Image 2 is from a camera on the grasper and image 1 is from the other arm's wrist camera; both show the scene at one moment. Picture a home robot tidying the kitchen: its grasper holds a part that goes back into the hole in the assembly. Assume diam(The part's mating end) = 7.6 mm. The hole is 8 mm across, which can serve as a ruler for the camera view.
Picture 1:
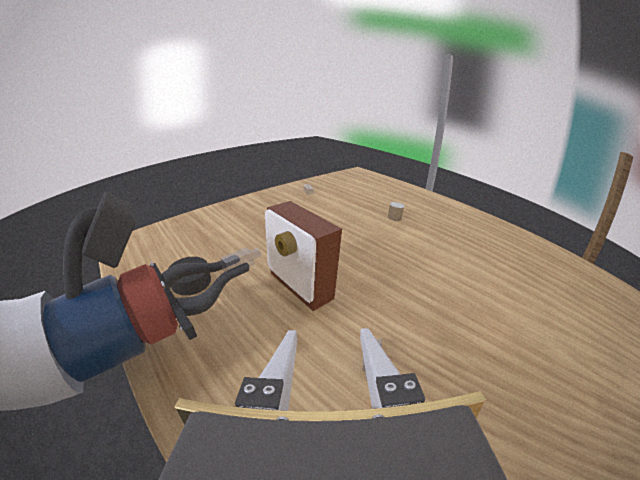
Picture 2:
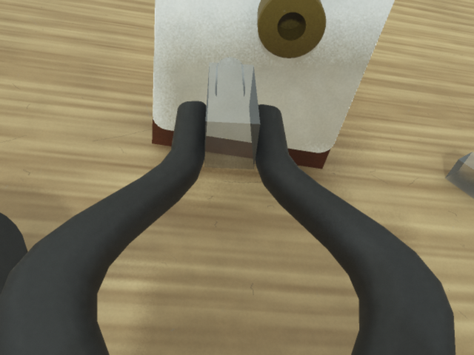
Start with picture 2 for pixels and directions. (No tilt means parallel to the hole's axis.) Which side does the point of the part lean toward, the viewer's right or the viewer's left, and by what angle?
The viewer's left, 3°
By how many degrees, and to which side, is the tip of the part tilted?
3° to the left
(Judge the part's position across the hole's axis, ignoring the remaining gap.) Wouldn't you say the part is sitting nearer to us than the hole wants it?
No
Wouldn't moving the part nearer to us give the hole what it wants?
Yes
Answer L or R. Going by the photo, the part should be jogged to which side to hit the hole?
R
